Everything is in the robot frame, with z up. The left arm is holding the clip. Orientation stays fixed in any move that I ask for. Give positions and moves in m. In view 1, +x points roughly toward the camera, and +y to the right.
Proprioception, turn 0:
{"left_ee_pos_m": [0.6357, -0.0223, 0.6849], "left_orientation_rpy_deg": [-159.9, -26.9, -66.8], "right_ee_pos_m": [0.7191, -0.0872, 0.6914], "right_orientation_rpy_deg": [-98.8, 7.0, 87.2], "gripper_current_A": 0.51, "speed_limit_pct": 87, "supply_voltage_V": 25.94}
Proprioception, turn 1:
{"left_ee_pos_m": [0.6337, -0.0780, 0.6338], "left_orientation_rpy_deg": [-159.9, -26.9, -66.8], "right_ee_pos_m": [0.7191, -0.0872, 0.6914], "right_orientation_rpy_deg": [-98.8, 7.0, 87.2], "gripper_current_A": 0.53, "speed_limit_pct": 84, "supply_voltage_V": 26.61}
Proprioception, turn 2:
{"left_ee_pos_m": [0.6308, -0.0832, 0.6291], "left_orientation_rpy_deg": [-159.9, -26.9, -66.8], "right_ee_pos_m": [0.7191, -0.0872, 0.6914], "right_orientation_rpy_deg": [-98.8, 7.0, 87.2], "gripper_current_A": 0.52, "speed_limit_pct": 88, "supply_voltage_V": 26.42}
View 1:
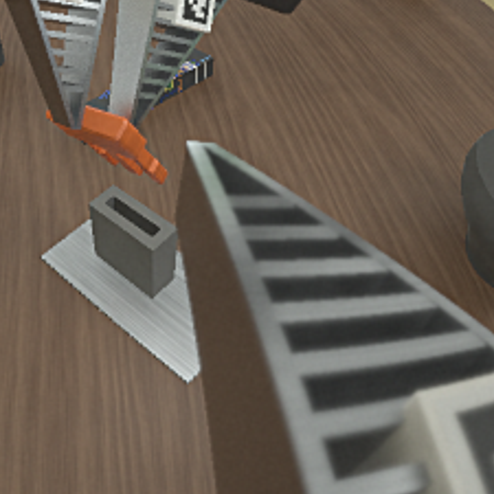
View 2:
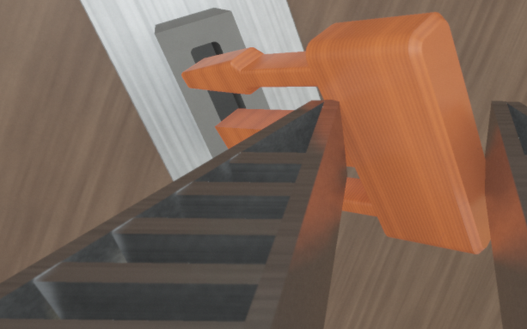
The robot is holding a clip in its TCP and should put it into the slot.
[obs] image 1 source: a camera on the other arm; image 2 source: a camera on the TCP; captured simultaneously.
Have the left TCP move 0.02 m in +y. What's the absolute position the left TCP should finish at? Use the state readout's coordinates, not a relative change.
[0.6308, -0.0632, 0.6291]
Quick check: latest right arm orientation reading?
[-98.8, 7.0, 87.2]
